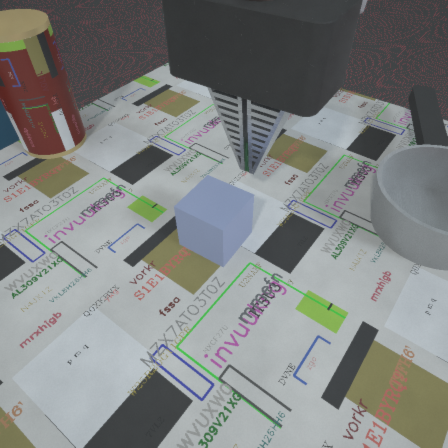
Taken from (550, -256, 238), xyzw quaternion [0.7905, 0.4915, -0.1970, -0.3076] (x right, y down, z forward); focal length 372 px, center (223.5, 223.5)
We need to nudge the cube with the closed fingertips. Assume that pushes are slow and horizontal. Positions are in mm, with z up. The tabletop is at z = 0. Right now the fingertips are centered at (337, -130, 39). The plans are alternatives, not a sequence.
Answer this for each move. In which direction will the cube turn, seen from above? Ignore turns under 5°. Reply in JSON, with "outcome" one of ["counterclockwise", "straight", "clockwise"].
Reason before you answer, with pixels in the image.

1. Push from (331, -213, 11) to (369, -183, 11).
Center of mass: (215, 220)
Path: (157, 219) to (208, 238)
Looking along the push, its line passes 11 mm right of the center of mass.
Pushing on the right turns it counterclockwise.
Answer: {"outcome": "counterclockwise"}

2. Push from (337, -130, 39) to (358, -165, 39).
Center of mass: (215, 220)
Path: (249, 169) to (222, 197)
The line of the push goes through the center of mass.
That leaves almost no lever to turn it.
Answer: {"outcome": "straight"}

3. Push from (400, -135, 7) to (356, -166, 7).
Center of mass: (215, 220)
Path: (280, 247) to (221, 224)
Looking along the push, its line passes 11 mm right of the center of mass.
Pushing on the right turns it counterclockwise.
Answer: {"outcome": "counterclockwise"}

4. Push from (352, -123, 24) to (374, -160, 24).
Center of mass: (215, 220)
Path: (264, 191) to (238, 221)
Looking along the push, its line passes 17 mm left of the center of mass.
Pushing on the left turns it clockwise.
Answer: {"outcome": "clockwise"}

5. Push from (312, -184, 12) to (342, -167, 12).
Center of mass: (215, 220)
Path: (181, 194) to (213, 209)
Looking along the push, its line passes 17 mm left of the center of mass.
Pushing on the left turns it clockwise.
Answer: {"outcome": "clockwise"}
